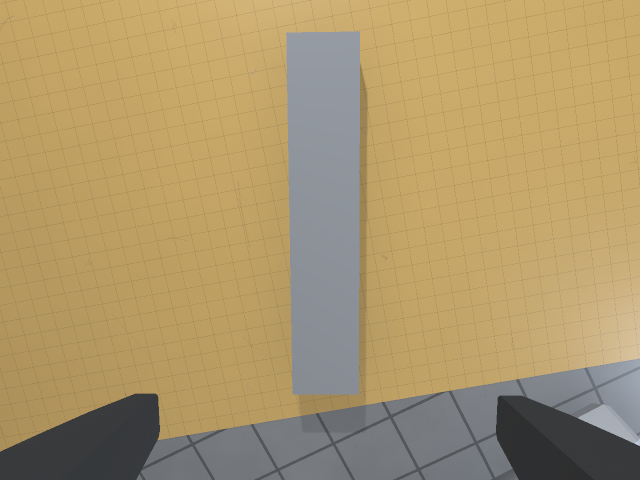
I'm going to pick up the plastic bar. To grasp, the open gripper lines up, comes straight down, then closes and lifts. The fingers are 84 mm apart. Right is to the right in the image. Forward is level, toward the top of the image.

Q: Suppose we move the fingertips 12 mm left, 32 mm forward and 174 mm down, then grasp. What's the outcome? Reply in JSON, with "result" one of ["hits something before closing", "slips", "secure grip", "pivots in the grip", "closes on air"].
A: {"result": "secure grip"}

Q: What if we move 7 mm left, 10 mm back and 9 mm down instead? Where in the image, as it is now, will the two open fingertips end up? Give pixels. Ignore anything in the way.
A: (148, 428) and (455, 430)

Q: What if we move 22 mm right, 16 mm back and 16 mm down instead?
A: (258, 437) and (550, 439)

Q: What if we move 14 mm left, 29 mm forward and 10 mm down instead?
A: (114, 289) and (433, 290)

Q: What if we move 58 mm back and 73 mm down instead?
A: (228, 453) and (424, 454)
